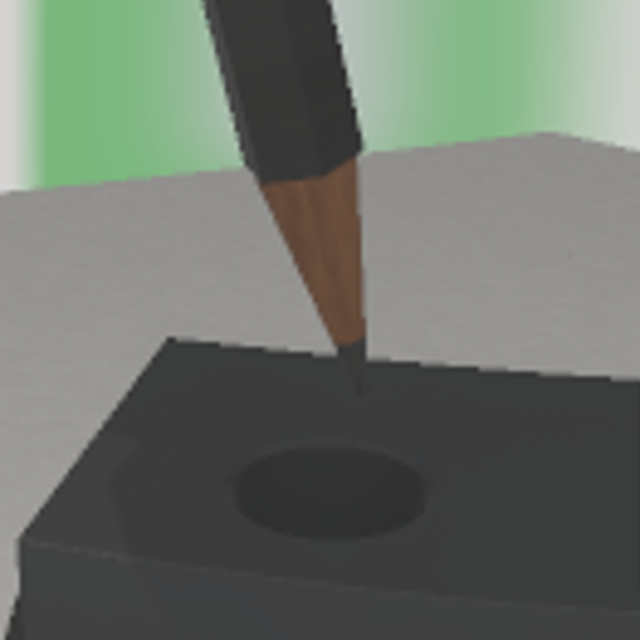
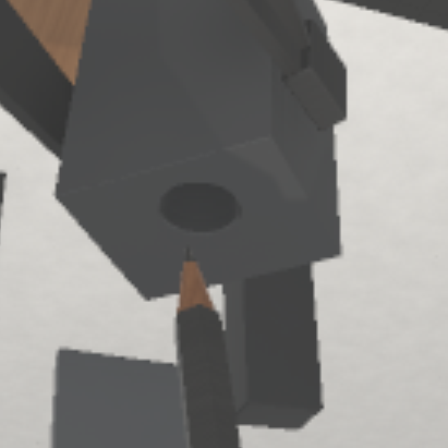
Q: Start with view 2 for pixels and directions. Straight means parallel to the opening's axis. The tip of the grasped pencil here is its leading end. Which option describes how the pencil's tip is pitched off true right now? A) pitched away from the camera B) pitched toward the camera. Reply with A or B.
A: A

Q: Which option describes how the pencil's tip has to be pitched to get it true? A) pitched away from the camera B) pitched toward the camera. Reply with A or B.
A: B

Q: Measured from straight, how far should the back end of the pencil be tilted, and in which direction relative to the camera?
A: 13°, away from the camera

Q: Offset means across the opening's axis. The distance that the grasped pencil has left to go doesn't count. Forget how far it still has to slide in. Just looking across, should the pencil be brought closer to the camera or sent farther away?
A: closer

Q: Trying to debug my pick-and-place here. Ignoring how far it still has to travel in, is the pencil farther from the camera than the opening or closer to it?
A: Farther

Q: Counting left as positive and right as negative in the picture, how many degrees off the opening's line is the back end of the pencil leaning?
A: -7°

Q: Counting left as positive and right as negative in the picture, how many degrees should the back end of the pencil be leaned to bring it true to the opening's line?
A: 7°

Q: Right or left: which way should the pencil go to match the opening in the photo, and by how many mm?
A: Right, 1.8 mm
